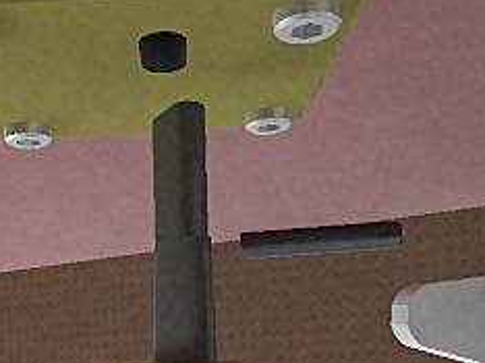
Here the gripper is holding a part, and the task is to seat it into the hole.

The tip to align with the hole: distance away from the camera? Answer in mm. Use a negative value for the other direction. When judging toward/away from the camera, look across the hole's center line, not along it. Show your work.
Tip at (177, 113), hole at (163, 53)
Gap along the axis ≈ 4.0 mm
Pushed straight in, it lands at (175, 73)
Its miss has a component of 20.5 px away from the camera
Scale that way ≈ 4.17 px/mm
Offset = 20.5 / 4.17 = 4.9 mm
So: -4.9

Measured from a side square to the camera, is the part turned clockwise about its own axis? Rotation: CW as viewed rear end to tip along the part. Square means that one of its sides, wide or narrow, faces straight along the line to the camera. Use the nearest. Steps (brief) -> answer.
Across its tip, its midline runs from (163, 111) to (191, 115)
Square to the camera, that would run from (162, 114) to (193, 113)
So it's rolled about 26° clockwise
So: Yes

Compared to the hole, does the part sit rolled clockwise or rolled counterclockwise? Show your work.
Across its tip, its midline runs from (163, 111) to (191, 115)
Matched to the hole, that would run from (162, 114) to (193, 113)
So it's rolled about 26° clockwise
So: Clockwise

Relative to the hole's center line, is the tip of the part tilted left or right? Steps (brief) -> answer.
Tip at (177, 113)
20 mm back along its center line: (182, 314)
If it were straight, that would be at (190, 313)
The difference has a component of 7.8 px left
At about 10.1 px/mm, that's 7.8 / 10.1 = 0.8 mm
Its rear end leans asin(0.8 / 20) = 2° that way, so its tip points right
So: Right

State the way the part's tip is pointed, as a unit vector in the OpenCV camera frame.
[-0.03, -1.00, 0.03]
